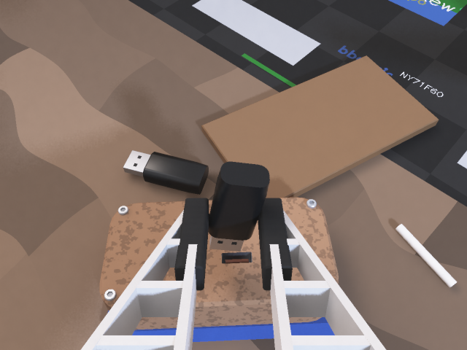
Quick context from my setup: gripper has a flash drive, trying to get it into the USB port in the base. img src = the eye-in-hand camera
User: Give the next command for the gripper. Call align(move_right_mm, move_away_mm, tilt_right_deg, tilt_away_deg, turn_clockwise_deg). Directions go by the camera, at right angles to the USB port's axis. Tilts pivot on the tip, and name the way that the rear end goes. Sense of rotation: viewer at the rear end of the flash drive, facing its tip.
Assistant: align(4.7, 1.8, -9, 0, -3)
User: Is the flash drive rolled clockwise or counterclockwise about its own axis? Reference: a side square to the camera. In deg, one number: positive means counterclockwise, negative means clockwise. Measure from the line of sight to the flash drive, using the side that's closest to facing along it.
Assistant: +13
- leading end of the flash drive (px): [225, 245]
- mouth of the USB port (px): [236, 257]
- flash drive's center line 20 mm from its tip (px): [233, 215]
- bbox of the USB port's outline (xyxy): [221, 251, 252, 263]
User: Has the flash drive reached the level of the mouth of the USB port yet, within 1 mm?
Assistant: no
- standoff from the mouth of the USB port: 12.5 mm
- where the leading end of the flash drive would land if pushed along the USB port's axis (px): [225, 261]
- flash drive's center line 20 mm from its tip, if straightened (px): [224, 215]
